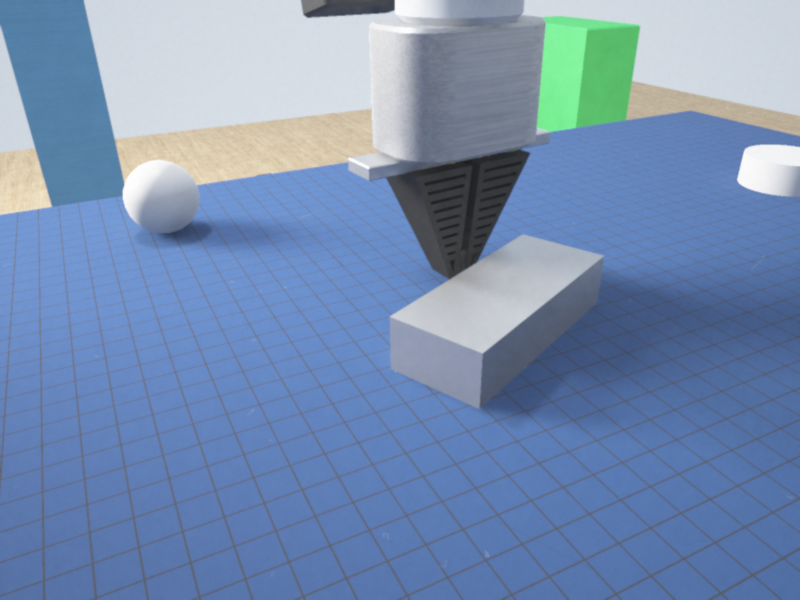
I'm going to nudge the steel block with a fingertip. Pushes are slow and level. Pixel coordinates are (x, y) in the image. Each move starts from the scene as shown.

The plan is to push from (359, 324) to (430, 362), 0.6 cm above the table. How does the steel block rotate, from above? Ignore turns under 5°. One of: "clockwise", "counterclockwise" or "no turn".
counterclockwise

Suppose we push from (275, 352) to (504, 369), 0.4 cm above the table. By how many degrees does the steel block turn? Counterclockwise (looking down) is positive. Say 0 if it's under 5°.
46

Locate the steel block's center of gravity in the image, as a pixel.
(504, 308)
